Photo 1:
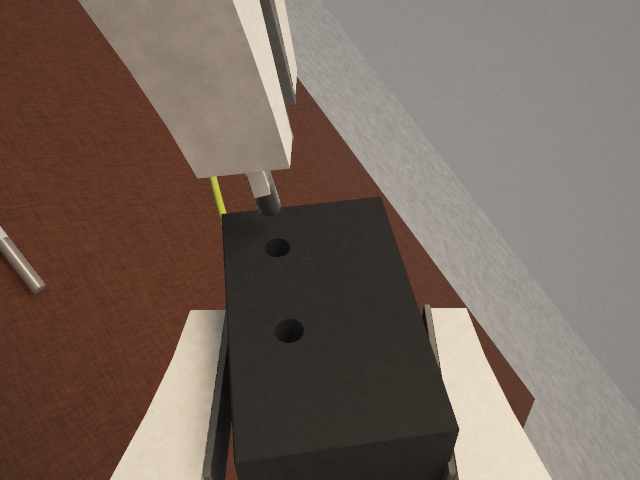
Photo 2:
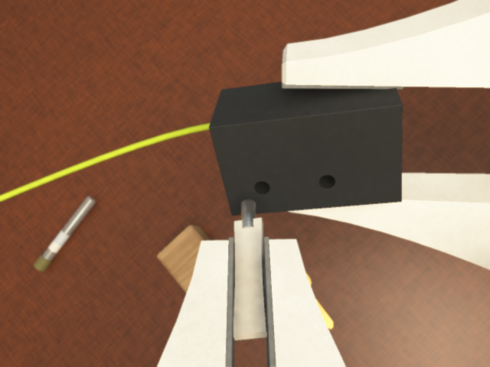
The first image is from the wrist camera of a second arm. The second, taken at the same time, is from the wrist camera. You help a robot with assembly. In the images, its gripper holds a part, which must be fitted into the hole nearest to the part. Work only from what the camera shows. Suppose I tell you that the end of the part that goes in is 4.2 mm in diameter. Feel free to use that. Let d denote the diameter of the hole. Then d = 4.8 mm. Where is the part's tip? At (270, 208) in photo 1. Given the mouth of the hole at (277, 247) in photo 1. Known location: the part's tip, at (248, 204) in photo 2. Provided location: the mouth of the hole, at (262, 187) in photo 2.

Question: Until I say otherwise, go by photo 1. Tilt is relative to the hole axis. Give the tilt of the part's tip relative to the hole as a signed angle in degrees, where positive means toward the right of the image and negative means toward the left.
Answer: +9°
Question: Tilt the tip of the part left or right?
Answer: Left
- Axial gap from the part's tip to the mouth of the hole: 7 mm
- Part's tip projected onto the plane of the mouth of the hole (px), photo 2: (250, 190)
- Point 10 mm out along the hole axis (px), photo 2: (259, 209)
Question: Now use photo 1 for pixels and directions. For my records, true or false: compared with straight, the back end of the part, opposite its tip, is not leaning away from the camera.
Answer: True
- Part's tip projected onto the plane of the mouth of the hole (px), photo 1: (272, 234)
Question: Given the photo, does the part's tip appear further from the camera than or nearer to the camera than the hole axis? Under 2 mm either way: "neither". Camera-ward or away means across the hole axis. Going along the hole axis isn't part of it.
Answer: Further
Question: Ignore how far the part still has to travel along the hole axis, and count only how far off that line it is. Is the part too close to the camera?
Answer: No.
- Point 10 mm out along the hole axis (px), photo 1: (273, 206)
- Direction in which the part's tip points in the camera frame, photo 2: [-0.01, -0.71, 0.71]
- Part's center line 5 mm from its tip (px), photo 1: (263, 189)
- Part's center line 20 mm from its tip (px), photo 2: (249, 260)
